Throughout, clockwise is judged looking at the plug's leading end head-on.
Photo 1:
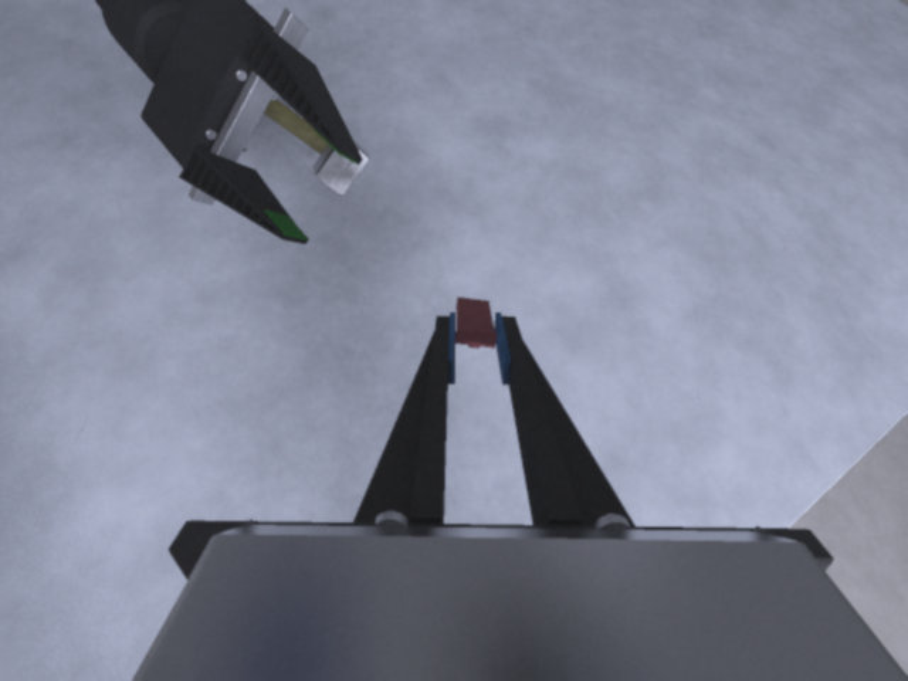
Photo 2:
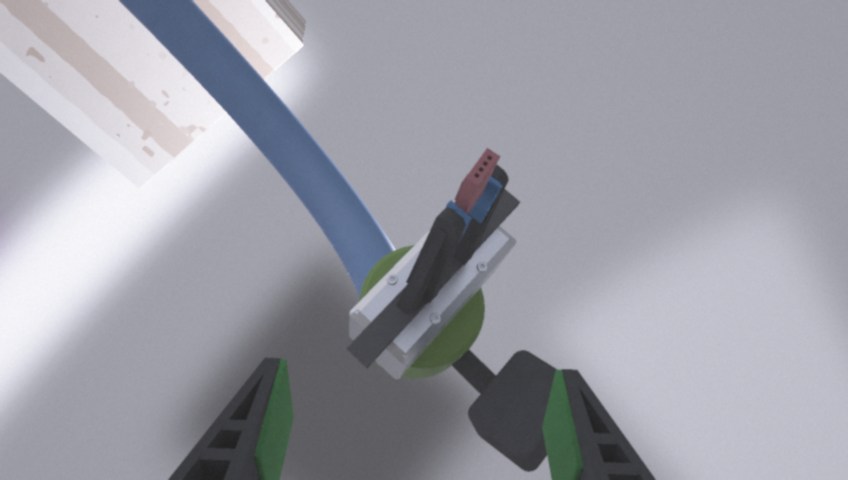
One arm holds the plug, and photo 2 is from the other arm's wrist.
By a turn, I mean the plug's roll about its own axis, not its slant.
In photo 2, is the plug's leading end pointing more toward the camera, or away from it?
Toward
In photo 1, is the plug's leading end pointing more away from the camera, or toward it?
Away
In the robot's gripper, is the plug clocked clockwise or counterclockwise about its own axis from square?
Counterclockwise
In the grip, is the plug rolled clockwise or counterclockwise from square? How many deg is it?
Counterclockwise, 7.8°
